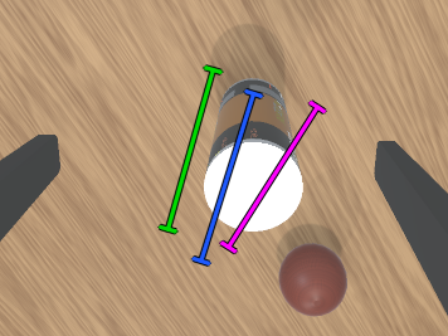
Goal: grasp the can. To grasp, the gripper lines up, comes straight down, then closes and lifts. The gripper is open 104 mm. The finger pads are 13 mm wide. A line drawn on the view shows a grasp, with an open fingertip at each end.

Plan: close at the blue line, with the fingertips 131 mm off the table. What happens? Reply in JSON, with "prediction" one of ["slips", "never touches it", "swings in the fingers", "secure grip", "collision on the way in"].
{"prediction": "secure grip"}
